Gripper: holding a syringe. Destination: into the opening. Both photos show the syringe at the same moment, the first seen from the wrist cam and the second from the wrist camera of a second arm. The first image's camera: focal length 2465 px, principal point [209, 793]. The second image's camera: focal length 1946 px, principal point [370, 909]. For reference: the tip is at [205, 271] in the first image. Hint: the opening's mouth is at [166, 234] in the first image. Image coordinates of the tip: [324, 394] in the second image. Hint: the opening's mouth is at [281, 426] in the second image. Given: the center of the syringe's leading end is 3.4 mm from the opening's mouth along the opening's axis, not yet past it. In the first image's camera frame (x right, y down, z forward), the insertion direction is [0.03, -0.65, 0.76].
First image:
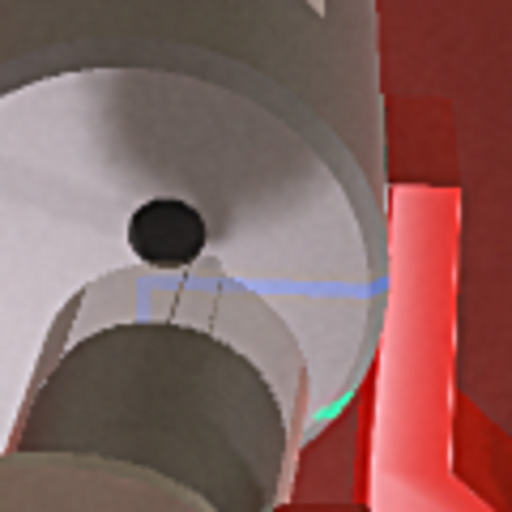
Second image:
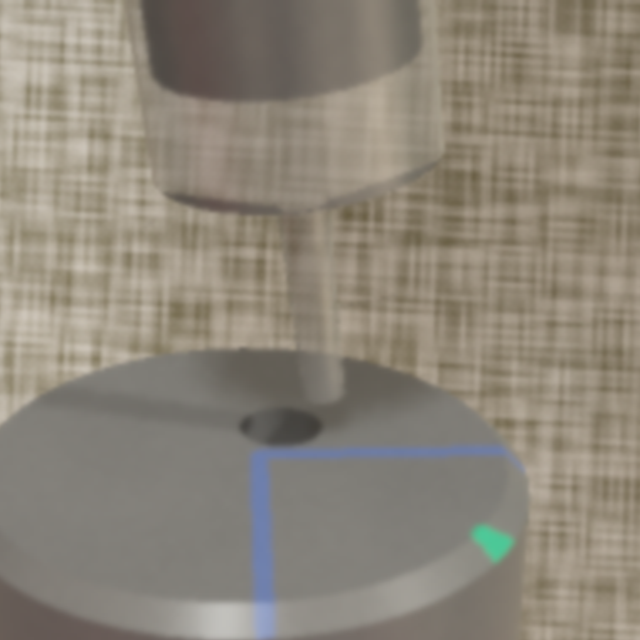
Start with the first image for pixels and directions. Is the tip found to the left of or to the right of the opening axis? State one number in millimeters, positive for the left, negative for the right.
-3
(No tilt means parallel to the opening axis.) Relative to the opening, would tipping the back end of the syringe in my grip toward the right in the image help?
Yes
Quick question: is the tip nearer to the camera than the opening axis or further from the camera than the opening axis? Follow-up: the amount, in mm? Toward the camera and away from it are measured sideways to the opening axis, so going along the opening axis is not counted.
1 mm further
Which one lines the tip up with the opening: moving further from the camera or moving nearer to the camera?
Nearer
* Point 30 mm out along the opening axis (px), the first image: [149, 432]
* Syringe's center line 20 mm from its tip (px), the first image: [169, 399]
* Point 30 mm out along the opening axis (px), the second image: [274, 18]
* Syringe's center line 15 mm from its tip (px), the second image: [302, 198]
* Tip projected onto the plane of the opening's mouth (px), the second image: [324, 434]
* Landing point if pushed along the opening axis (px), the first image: [206, 251]
